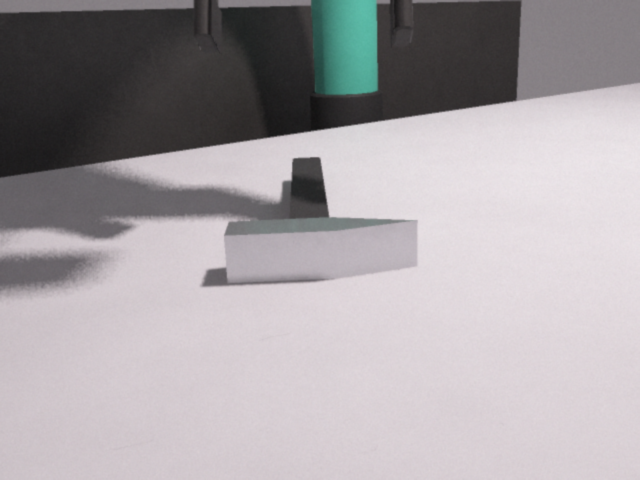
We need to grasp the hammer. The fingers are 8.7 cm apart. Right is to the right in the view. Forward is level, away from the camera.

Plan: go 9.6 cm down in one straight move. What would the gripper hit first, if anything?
The table
